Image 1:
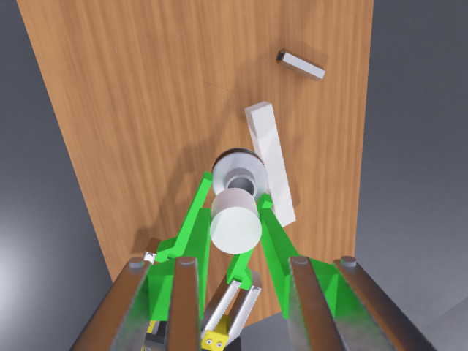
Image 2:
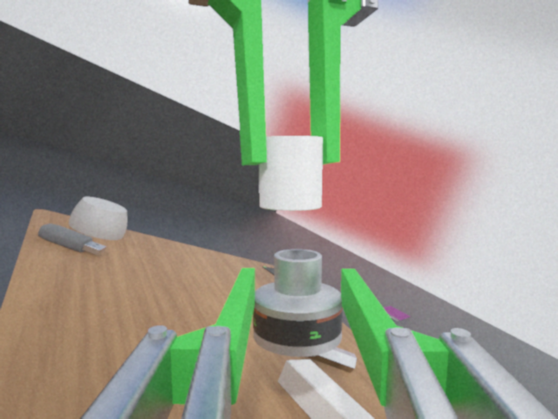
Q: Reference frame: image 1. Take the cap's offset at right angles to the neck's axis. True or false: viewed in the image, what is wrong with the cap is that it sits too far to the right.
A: False
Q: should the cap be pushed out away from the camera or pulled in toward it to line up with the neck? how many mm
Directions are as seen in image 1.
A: pulled in toward the camera, 3 mm
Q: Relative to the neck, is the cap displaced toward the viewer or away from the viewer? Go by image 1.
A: Away from the viewer
